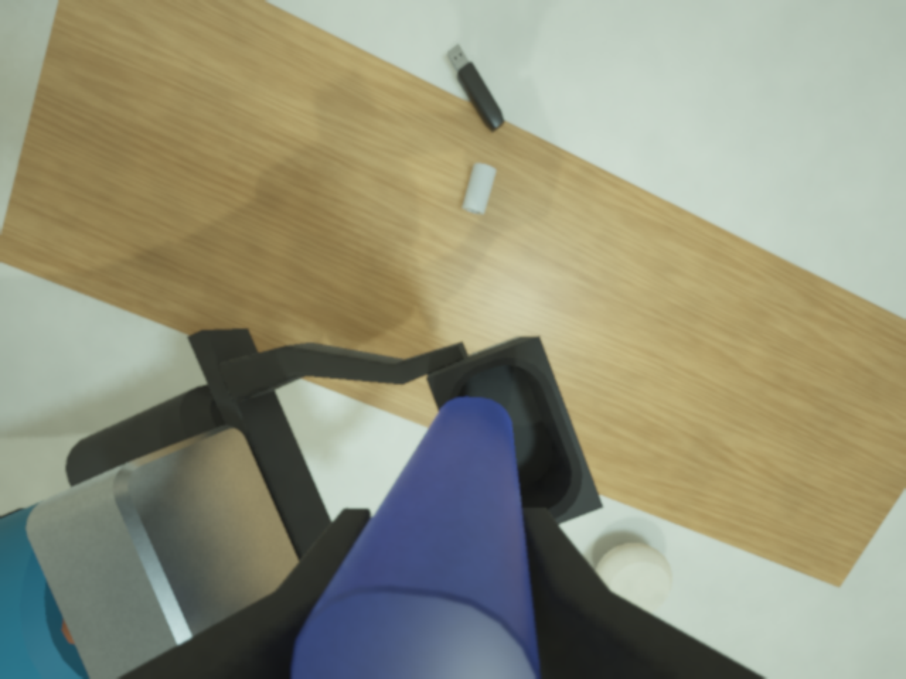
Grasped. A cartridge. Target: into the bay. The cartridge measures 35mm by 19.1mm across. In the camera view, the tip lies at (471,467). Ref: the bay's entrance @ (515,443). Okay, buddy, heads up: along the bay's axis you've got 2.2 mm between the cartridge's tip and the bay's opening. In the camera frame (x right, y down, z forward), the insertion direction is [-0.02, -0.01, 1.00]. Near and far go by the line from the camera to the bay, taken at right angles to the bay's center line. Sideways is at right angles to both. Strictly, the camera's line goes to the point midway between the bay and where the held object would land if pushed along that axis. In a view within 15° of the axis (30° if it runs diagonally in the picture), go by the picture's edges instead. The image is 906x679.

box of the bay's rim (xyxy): [456, 365, 574, 520]
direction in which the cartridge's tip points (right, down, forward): [0.12, -0.06, 0.99]
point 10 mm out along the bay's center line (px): (523,455)
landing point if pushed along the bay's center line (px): (471,464)
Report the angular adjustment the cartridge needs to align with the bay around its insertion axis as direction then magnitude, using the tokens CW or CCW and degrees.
CCW 22
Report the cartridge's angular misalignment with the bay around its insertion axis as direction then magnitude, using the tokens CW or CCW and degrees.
CW 22
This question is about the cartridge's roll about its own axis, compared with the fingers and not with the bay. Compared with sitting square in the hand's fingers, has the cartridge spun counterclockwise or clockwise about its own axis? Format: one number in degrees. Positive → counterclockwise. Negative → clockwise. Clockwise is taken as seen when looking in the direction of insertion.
-1
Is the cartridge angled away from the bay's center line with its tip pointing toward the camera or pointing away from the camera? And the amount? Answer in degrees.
0°
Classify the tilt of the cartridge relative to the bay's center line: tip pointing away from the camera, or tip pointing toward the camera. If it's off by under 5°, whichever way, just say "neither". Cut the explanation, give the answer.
neither
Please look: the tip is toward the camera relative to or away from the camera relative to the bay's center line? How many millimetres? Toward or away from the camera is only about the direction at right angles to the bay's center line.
away, 0.7 mm
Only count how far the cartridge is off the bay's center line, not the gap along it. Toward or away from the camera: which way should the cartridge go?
Toward the camera
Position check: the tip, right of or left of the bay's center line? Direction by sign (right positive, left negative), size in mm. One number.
-12.2
